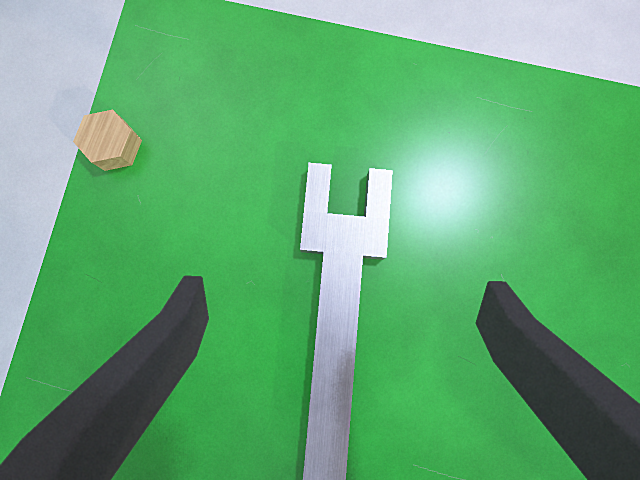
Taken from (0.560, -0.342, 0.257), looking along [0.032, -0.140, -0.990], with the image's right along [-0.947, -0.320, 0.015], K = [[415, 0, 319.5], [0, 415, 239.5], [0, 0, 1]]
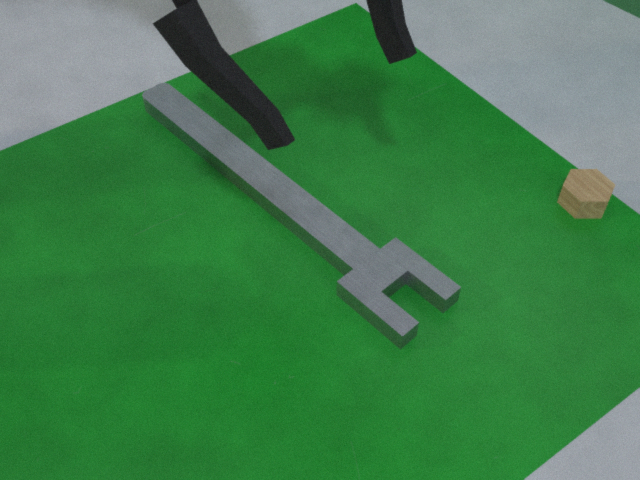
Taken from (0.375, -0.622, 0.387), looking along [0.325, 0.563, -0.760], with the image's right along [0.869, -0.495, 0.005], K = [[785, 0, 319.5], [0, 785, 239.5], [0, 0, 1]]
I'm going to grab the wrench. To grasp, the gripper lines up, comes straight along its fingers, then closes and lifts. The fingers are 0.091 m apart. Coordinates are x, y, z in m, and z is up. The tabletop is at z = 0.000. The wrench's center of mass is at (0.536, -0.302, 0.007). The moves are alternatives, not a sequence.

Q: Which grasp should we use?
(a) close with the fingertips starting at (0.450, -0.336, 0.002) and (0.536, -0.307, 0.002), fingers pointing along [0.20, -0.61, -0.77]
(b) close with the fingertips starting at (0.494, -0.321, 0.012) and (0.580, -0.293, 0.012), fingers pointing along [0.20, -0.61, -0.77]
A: (b)

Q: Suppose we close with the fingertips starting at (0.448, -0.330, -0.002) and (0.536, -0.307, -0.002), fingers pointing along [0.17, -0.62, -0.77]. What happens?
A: A finger hits the wrench on the way in.

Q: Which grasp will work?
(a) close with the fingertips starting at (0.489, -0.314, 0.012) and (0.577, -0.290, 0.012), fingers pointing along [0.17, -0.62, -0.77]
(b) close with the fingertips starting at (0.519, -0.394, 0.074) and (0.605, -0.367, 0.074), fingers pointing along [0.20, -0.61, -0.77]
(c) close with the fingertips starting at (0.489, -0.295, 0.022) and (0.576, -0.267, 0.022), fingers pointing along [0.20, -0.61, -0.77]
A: (a)

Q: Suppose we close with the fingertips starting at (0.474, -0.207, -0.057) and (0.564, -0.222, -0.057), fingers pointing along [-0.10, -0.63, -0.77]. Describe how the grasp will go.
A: A finger hits the table on the way in.
